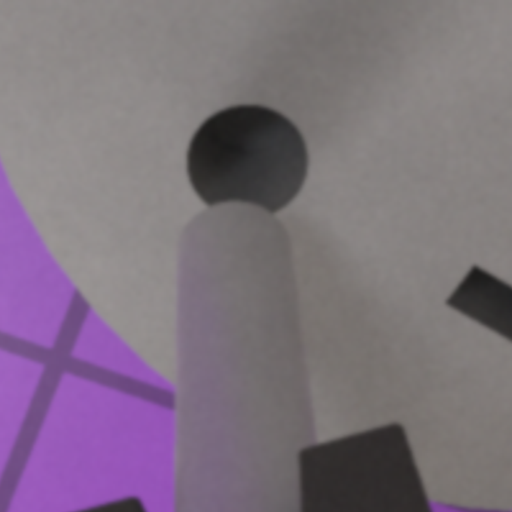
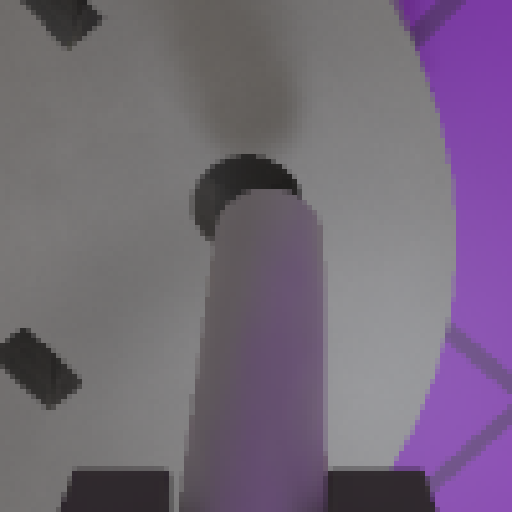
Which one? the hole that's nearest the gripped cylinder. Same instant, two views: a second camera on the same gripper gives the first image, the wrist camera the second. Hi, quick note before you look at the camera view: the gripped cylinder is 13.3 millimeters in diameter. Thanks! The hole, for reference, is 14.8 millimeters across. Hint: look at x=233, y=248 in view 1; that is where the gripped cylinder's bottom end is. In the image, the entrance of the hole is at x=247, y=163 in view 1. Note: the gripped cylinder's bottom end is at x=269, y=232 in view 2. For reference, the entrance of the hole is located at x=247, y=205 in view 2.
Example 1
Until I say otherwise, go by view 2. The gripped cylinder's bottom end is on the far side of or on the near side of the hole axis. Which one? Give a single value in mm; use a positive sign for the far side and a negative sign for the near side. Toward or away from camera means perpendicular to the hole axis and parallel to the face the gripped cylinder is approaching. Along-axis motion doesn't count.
-3.2

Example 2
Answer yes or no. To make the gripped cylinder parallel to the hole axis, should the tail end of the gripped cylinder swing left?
No

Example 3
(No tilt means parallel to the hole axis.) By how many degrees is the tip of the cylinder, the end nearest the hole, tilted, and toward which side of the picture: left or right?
2° to the right

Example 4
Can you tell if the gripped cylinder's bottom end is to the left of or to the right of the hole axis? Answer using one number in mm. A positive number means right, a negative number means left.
+2.8
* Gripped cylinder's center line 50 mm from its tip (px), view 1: x=248, y=489
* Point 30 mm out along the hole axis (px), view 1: x=247, y=276
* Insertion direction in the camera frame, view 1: [0.02, -0.58, 0.82]
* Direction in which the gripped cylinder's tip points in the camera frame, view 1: [-0.01, -0.57, 0.82]
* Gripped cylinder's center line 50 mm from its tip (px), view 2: x=256, y=454
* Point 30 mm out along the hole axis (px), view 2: x=247, y=309
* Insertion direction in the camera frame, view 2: [0.02, -0.58, 0.82]
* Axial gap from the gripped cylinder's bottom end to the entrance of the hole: 15.4 mm
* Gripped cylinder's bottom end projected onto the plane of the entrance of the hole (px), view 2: x=267, y=183
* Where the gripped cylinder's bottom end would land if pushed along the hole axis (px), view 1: x=234, y=192

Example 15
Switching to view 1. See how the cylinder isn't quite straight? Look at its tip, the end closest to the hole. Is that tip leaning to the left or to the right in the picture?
Left

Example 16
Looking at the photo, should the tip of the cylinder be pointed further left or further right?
It should be pointed further right.

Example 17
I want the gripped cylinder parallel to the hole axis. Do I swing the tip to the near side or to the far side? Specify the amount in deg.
Near side, 1°
